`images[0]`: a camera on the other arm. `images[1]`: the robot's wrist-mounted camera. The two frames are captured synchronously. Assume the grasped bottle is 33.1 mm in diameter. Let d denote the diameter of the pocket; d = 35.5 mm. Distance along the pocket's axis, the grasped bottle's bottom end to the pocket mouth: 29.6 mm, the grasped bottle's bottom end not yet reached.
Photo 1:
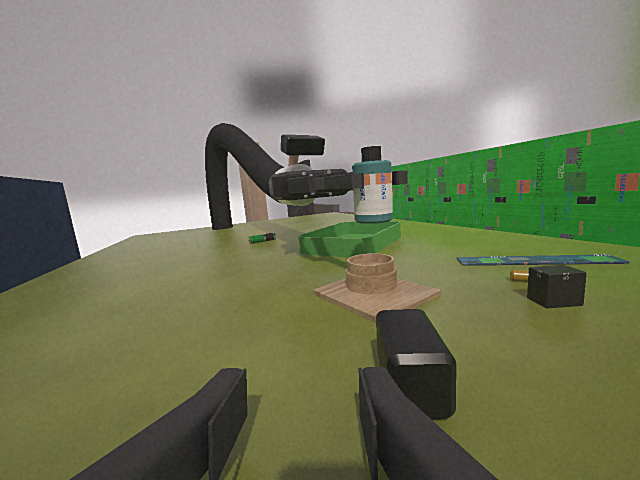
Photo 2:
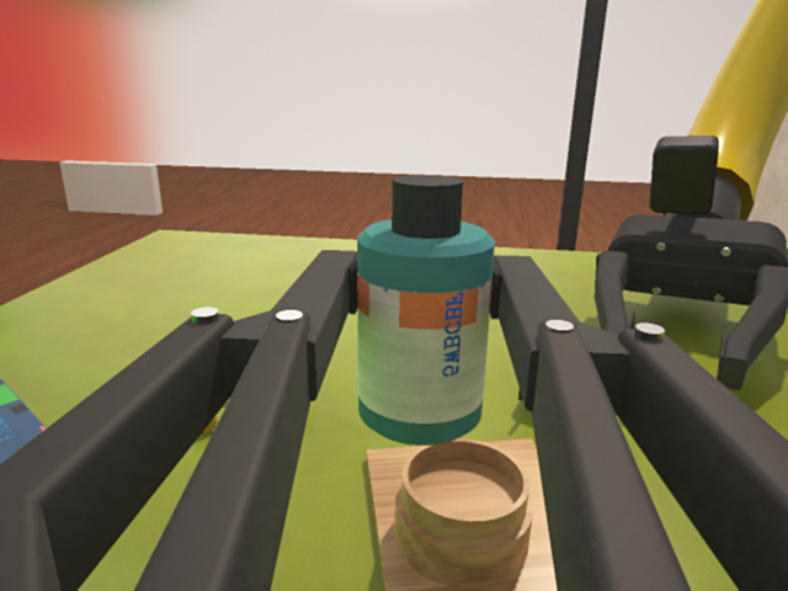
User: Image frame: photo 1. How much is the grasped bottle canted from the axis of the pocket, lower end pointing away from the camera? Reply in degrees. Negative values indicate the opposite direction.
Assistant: 1
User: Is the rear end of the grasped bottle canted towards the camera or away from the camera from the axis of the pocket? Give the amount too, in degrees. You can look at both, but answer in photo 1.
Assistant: 1 deg towards
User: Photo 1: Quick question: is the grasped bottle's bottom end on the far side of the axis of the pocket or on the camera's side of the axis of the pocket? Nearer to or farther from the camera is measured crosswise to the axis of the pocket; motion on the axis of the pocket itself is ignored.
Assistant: Far side
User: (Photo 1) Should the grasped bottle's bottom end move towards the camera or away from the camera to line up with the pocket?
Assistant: Towards
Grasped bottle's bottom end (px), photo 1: (373, 221)
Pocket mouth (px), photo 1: (370, 259)
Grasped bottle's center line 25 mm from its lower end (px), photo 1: (372, 192)
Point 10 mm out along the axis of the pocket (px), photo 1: (369, 247)
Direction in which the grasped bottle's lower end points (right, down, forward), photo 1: [0.07, 0.98, 0.20]
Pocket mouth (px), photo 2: (465, 475)
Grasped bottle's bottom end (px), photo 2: (419, 414)
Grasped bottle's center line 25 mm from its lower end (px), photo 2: (422, 329)
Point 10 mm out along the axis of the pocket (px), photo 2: (467, 448)
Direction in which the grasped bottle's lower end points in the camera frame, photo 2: [-0.02, 0.94, 0.34]
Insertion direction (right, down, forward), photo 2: [-0.01, 0.93, 0.36]
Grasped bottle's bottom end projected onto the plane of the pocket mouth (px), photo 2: (416, 502)
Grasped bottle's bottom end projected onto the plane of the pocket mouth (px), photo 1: (375, 253)
